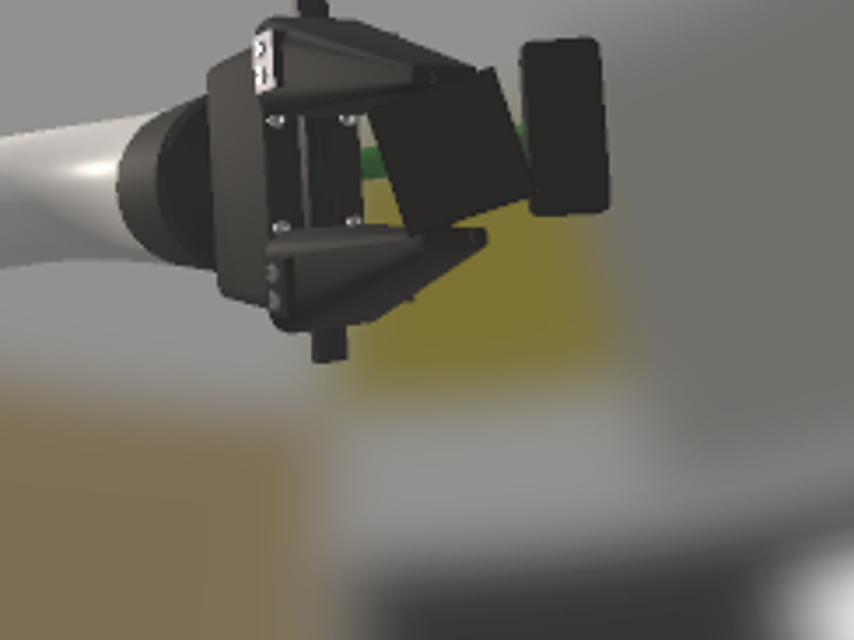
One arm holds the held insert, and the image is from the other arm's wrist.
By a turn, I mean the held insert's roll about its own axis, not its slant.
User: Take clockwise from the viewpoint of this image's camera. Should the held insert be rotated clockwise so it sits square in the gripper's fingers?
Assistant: yes

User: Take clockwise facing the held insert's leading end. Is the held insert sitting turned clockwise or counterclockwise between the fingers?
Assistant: counterclockwise

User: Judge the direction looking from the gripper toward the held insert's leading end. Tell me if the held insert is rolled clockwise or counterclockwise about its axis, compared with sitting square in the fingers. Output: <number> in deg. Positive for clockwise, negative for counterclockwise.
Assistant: 15
